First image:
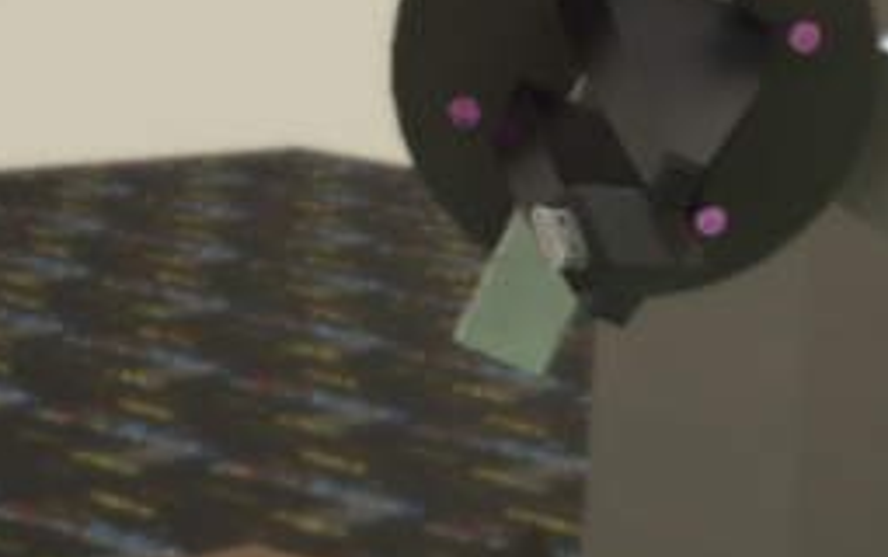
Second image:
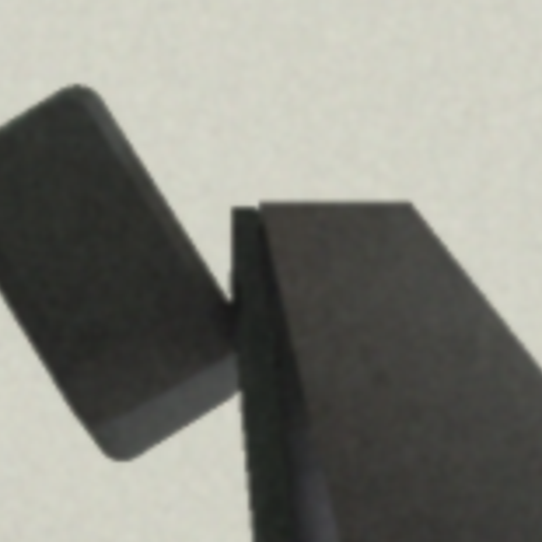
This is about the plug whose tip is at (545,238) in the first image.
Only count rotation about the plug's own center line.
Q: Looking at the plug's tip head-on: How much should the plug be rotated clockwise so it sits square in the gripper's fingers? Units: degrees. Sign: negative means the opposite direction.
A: -32
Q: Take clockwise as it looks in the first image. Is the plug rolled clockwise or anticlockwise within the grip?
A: Clockwise
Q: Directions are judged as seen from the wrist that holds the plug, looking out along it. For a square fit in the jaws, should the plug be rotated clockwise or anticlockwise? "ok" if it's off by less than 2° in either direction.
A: Clockwise
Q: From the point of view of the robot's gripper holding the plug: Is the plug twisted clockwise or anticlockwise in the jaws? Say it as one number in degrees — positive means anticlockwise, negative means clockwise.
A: +32
